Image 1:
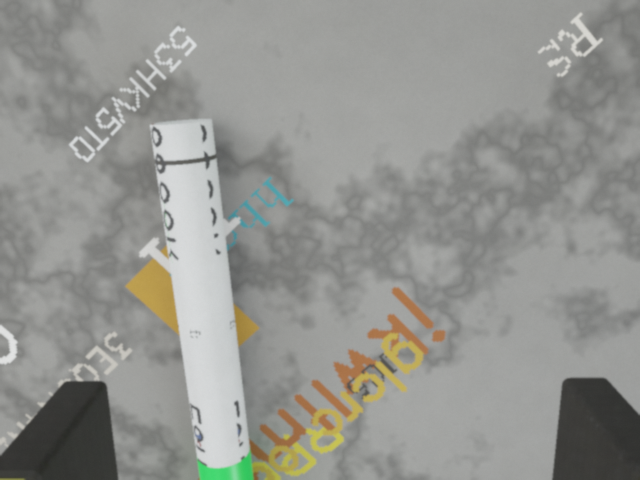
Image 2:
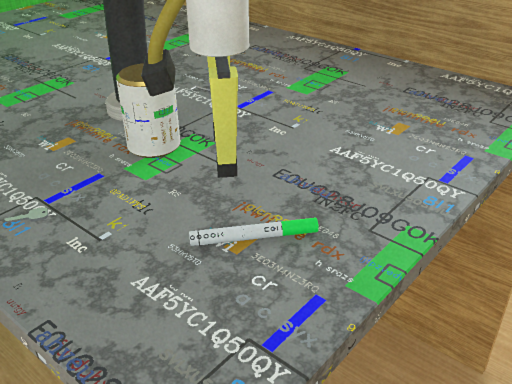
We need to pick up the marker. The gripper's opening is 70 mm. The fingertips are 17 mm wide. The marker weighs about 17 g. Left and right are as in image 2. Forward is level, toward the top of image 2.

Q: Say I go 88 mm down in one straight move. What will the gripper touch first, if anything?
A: The marker
